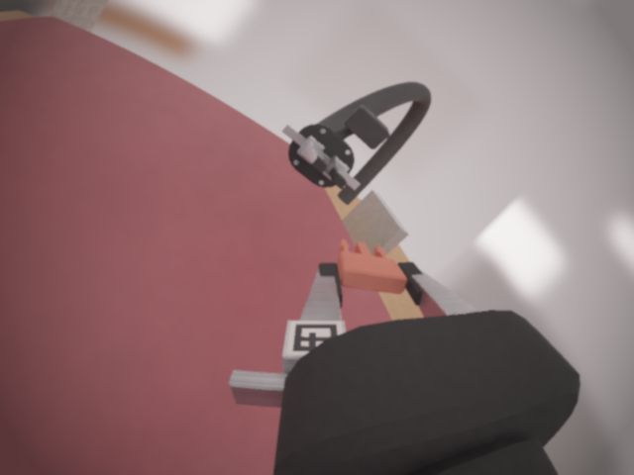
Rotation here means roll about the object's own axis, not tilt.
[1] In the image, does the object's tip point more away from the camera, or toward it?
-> away

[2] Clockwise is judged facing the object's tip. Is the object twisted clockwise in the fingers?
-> no

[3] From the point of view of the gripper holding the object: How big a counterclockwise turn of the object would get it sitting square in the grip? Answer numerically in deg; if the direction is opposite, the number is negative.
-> 10

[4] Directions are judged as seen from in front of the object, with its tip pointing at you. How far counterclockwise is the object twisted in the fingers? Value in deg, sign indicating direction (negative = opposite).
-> 10
